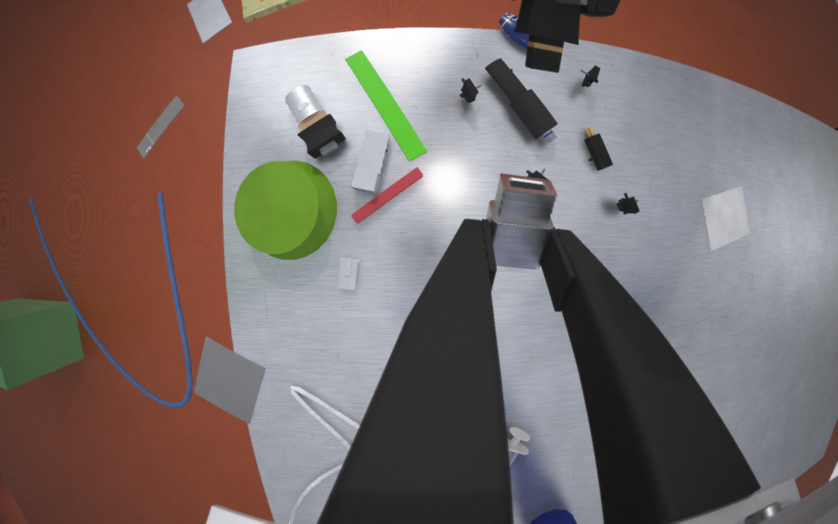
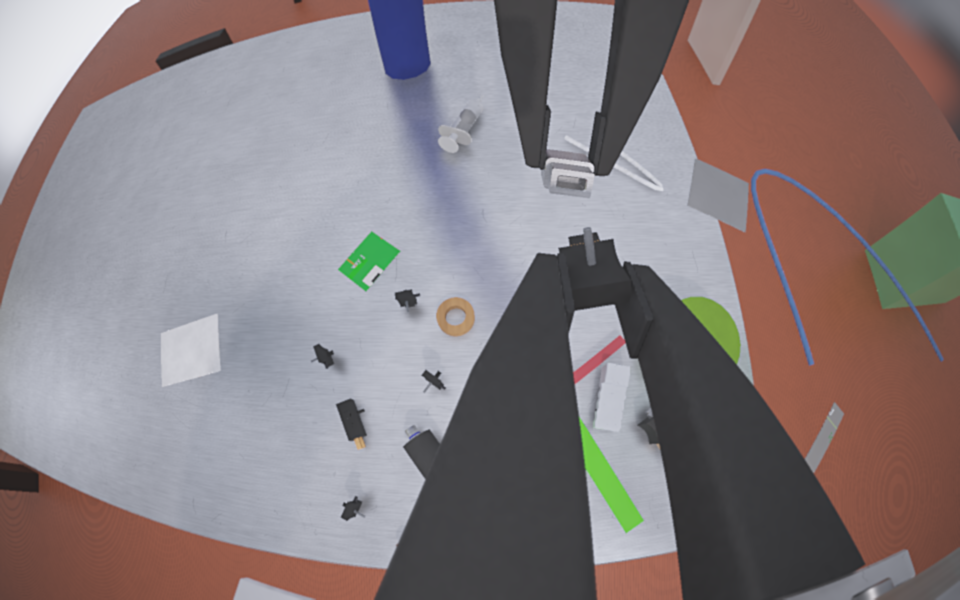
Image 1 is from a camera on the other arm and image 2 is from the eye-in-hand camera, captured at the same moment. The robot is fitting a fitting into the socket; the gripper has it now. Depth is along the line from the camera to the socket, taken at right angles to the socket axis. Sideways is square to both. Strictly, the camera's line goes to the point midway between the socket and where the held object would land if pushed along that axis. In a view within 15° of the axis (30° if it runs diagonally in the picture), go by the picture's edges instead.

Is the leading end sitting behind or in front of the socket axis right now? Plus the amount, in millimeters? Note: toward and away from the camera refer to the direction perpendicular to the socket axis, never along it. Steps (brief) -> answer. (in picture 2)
Picture 2: leading end at (583, 238), socket at (571, 183)
Picture 1: leading end at (541, 69), socket at (528, 184)
Let g be the gap along the axis, d the offset away from picture 2's camera, and s the offset to the right in picture 2
s ≈ -3.0 mm
In picture 2 it looks 15.6 mm out along the axis: 0.32 g + 0.95 d + 0.03 s = 15.6
In picture 1 it looks 29.4 mm out along the axis: 0.9 g + 0.3 d - 0.31 s = 29.4
Solving: g = 29.4 mm, d = 6.6 mm
=> 6.6 mm behind
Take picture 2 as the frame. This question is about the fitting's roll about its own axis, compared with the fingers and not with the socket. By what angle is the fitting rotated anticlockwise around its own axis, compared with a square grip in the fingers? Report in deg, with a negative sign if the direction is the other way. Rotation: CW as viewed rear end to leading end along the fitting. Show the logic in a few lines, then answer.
Across its leading end, its midline runs from (569, 240) to (597, 236)
Square in the fingers, that would run from (569, 236) to (596, 240)
So it's rolled about 18° anticlockwise
=> +18
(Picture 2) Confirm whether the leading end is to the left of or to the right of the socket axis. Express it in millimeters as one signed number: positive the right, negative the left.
-3.0
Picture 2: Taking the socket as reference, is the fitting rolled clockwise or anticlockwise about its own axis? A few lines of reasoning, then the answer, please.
Across its leading end, its midline runs from (569, 240) to (597, 236)
Matched to the socket, that would run from (569, 236) to (596, 240)
So it's rolled about 18° anticlockwise
=> anticlockwise
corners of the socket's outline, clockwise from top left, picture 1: (509, 178), (544, 183), (547, 190), (511, 185)
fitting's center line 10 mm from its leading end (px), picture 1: (547, 31)
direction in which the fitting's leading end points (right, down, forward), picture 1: [-0.06, 0.78, 0.62]
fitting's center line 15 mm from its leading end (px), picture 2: (590, 265)
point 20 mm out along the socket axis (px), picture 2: (580, 203)
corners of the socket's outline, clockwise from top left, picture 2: (558, 176), (586, 179), (584, 191), (557, 187)
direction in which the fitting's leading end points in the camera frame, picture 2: [0.08, -0.58, 0.81]
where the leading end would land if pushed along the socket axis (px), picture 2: (570, 203)
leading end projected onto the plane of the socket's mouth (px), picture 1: (521, 172)
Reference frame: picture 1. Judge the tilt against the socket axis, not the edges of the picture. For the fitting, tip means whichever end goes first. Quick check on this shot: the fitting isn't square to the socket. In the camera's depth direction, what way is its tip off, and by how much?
Toward the camera, 2°
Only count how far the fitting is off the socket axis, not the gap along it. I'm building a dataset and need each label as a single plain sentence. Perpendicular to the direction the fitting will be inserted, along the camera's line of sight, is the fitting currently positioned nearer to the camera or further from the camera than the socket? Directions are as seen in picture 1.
It is positioned further from the camera.
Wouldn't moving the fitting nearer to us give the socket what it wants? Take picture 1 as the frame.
Yes
